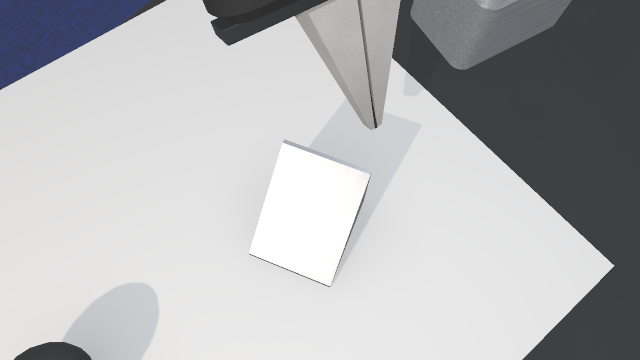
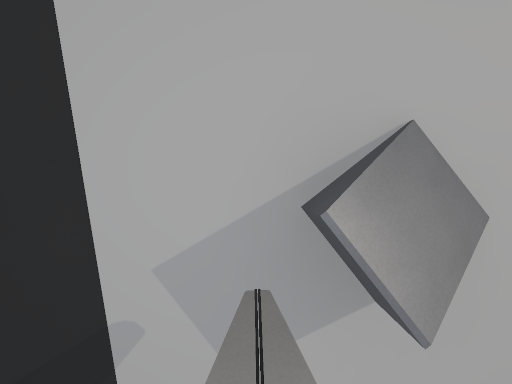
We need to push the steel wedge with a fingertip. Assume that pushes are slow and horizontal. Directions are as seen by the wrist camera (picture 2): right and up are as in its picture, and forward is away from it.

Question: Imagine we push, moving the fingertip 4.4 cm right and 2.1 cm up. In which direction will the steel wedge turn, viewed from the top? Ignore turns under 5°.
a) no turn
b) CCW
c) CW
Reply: c
